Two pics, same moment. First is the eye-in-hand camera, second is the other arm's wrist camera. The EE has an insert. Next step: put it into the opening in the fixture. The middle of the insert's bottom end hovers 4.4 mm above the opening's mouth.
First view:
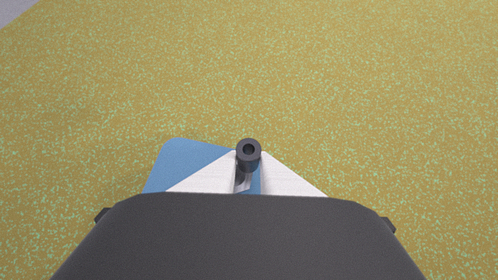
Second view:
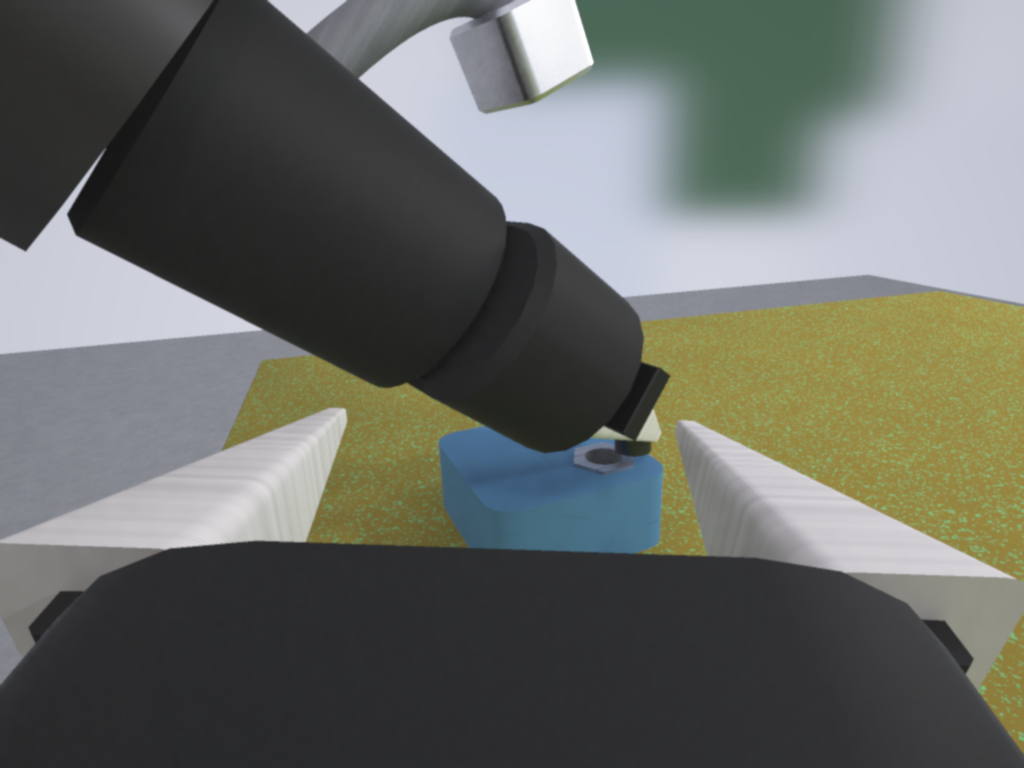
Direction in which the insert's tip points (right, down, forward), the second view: [0.04, 0.94, 0.35]
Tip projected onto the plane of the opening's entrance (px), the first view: (248,164)
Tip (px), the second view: (632,448)

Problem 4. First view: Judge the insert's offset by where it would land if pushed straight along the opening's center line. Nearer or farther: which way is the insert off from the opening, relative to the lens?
Farther

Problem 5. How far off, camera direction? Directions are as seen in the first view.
6.3 mm too far from the camera.
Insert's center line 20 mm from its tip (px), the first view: (248,151)

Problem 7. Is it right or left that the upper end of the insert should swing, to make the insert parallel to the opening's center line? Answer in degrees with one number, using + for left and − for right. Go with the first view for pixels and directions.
0
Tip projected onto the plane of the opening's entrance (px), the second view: (632,458)
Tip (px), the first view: (248,162)
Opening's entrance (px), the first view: (234,175)
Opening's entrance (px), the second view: (603,456)
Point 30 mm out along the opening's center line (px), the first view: (231,159)

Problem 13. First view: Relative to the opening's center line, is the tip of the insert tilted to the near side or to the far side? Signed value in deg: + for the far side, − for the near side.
0
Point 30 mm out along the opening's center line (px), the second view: (604,385)
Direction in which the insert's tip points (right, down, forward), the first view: [-0.02, 0.40, 0.92]

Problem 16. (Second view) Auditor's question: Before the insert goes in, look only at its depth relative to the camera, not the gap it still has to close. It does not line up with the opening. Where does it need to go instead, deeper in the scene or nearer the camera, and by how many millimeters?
Deeper in the scene, 1.3 mm

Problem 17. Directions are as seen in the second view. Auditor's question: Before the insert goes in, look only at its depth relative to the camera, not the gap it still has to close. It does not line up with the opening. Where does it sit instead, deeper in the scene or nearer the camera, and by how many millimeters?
Nearer the camera, 1.3 mm
